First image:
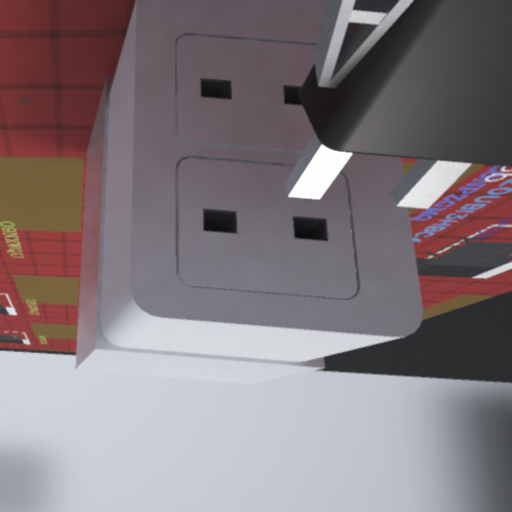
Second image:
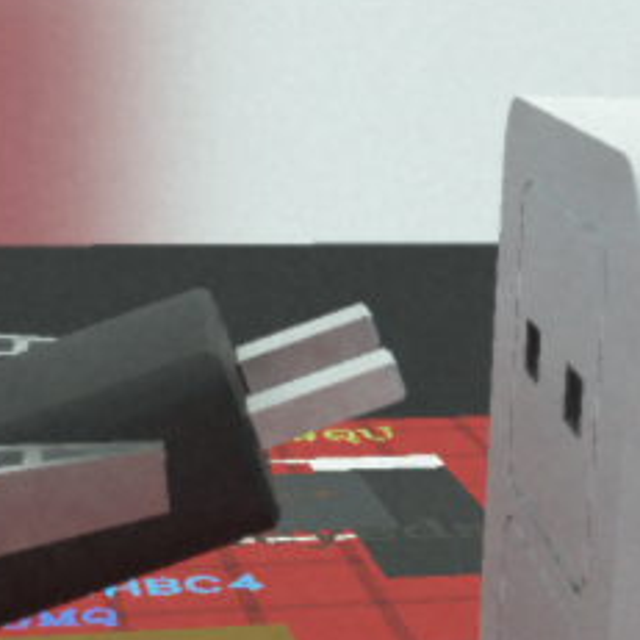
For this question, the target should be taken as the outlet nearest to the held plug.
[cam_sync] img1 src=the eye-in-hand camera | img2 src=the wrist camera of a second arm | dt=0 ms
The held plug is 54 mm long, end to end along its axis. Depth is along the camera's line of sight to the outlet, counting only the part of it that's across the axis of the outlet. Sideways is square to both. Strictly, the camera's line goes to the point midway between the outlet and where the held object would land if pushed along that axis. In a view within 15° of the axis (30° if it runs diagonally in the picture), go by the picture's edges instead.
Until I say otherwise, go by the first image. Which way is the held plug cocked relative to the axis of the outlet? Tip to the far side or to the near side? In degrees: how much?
14° to the near side

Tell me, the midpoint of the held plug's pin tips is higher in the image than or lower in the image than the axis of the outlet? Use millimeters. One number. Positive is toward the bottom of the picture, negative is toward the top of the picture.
6.9

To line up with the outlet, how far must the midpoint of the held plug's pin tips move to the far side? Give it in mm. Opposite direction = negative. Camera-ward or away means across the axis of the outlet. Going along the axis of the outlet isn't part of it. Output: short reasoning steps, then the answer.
The first image: tip at [353, 197], outlet at [265, 224]
The second image: tip at [384, 346], outlet at [551, 374]
Let g be the gap along the axis, d the offset away from the first image's camera, and s the offset downward in the first image
s ≈ 6.9 mm
In the first image it looks 15.2 mm out along the axis: 0.6 g + 0.8 d - 0.04 s = 15.2
In the second image it looks 17.7 mm out along the axis: 0.98 g + 0.17 d + 0.09 s = 17.7
Solving: g = 16.2 mm, d = 7.2 mm
So: -7.2

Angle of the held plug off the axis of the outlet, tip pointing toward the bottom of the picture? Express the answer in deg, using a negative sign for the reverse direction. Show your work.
Tip at [353, 197]
30 mm back along its center line: [472, 48]
If it were straight, that would be at [498, 97]
The difference has a component of 56.1 px toward the top of the picture
At about 6.9 px/mm, that's 56.1 / 6.9 = 8.1 mm
Its rear end leans asin(8.1 / 30) = 16° that way, so its tip points toward the bottom of the picture
So: 16

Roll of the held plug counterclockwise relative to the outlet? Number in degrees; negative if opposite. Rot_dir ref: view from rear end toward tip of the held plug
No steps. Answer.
-1

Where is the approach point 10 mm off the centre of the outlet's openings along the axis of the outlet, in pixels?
[288, 205]

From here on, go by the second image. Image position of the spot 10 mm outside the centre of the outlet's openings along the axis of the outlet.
[454, 373]

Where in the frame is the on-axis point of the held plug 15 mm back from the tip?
[252, 394]

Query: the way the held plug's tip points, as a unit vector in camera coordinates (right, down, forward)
[0.94, -0.34, -0.01]

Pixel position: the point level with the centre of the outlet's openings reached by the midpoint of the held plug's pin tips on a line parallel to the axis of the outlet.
[534, 348]

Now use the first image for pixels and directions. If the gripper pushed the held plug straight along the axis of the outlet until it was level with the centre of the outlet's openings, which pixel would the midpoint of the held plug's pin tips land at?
[306, 230]

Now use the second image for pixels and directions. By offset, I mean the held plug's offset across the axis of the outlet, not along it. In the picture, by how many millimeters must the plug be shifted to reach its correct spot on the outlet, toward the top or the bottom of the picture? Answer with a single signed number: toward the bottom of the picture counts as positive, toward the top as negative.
+2.7 mm

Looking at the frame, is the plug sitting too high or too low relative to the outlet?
Too high
